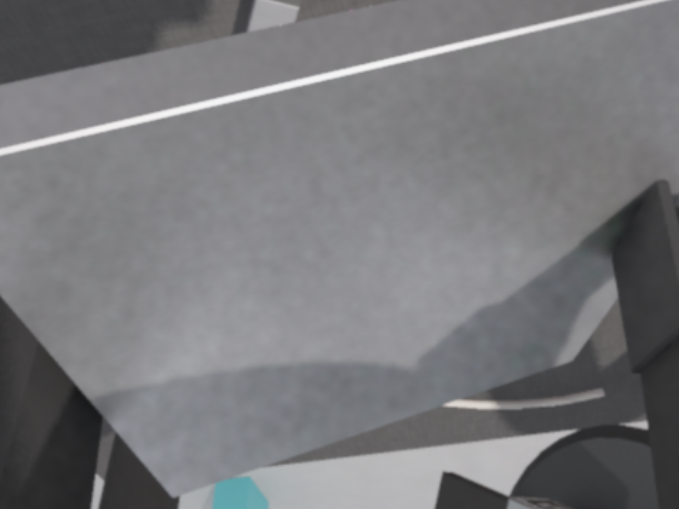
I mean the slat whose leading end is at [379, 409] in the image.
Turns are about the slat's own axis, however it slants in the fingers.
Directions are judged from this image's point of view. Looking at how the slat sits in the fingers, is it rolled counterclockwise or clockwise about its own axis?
Counterclockwise
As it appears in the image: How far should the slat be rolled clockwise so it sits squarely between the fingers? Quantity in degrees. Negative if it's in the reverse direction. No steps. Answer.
18.2
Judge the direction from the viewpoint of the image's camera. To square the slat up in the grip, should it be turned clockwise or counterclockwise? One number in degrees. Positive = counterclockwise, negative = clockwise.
-18.2
